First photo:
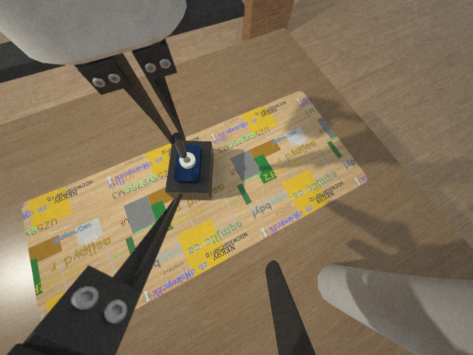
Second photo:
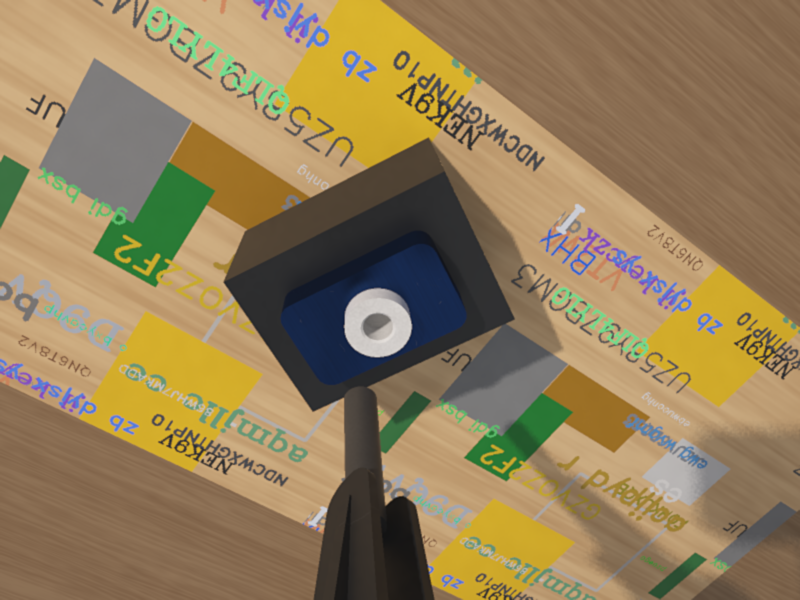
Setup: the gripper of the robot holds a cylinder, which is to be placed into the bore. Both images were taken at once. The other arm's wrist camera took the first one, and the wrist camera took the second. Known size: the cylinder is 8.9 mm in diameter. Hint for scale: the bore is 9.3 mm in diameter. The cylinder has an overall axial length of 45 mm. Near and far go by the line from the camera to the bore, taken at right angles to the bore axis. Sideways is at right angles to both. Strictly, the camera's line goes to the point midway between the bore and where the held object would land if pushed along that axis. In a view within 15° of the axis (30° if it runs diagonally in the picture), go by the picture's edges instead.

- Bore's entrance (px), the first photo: (187, 159)
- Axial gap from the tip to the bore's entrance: 2.87 cm
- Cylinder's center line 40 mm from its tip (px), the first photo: (177, 138)
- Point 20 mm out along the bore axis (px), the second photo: (380, 362)
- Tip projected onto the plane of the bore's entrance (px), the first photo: (188, 164)
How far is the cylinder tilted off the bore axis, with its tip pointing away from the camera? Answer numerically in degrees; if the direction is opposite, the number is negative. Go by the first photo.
4
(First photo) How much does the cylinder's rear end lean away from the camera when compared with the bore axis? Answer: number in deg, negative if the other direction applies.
-4
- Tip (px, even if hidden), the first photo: (183, 155)
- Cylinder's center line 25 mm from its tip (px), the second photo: (363, 464)
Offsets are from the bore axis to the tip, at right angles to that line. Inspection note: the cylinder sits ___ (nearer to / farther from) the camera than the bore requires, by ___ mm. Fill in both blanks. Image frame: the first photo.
Nearer to, 7.7 mm
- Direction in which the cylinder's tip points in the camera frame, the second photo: [-0.08, -0.51, 0.85]
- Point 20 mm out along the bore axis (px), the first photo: (183, 152)
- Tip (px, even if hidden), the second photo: (360, 396)
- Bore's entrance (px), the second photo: (378, 328)
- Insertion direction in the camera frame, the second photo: [-0.06, -0.44, 0.90]
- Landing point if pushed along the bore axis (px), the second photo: (359, 343)
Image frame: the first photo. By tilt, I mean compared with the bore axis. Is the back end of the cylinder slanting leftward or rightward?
It slants rightward.
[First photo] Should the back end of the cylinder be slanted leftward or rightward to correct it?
It should be slanted leftward.
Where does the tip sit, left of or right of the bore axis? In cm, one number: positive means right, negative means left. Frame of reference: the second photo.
-0.59
